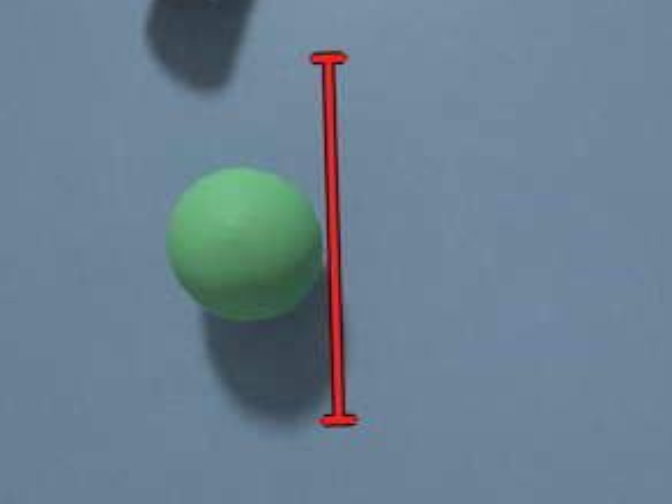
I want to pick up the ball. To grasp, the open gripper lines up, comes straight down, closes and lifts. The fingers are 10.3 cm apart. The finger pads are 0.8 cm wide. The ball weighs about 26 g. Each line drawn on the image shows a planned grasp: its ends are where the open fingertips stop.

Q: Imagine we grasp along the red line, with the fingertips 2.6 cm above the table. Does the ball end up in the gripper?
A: No.
